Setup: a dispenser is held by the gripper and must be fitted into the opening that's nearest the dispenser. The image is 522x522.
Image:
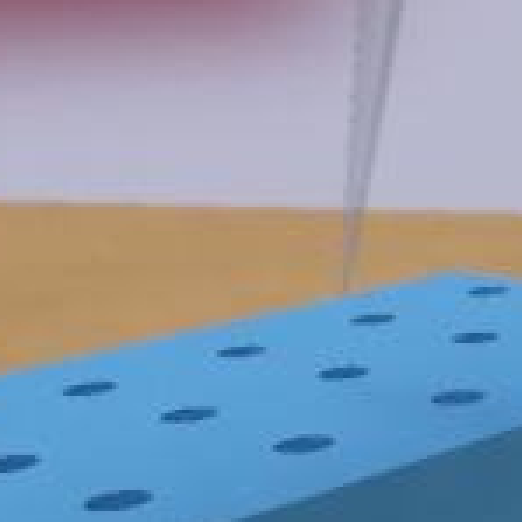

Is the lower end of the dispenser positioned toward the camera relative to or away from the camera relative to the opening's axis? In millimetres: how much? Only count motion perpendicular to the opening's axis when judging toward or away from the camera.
toward, 1.8 mm
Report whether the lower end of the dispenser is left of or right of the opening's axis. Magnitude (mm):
right, 1.3 mm
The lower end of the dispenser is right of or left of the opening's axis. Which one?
right
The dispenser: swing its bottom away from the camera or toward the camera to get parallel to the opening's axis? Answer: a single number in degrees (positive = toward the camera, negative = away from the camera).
-9
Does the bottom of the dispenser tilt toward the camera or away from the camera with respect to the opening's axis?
toward
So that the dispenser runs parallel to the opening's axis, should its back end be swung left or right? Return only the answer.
left
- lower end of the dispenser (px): (343, 291)
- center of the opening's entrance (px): (343, 373)
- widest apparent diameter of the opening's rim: 53 px
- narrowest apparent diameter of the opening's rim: 12 px
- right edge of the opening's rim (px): (369, 370)
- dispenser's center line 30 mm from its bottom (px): (375, 48)
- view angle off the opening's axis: 76°
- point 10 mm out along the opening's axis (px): (333, 296)
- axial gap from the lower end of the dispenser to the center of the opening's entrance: 10.8 mm
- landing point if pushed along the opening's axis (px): (354, 375)
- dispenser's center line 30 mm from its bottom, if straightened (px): (310, 42)
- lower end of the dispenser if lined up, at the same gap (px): (332, 289)
